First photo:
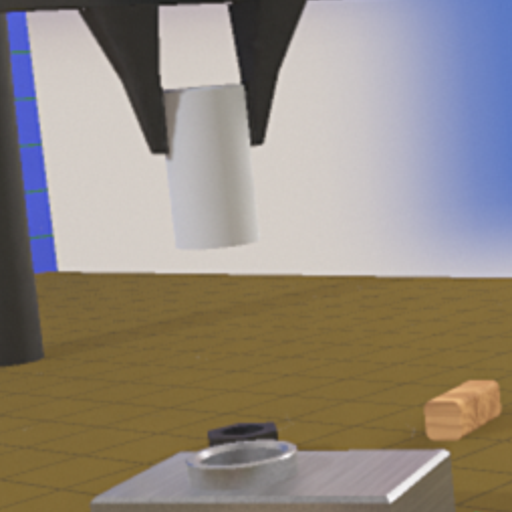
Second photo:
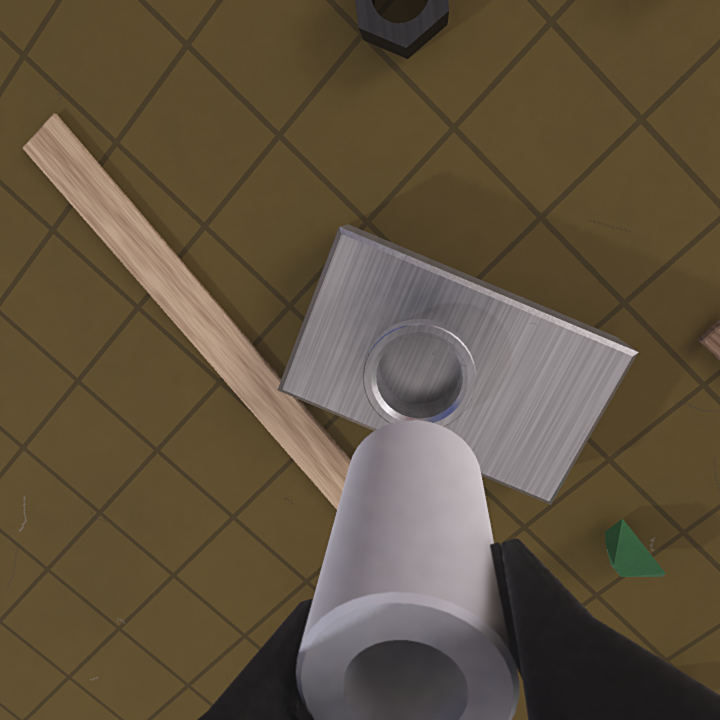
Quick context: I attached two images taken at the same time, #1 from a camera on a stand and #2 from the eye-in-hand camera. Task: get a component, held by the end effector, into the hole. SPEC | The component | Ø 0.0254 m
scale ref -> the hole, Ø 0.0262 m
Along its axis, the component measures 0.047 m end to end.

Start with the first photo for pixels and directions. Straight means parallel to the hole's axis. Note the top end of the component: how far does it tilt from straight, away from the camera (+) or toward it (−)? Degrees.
-2°

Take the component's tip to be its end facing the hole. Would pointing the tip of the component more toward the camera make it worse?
No
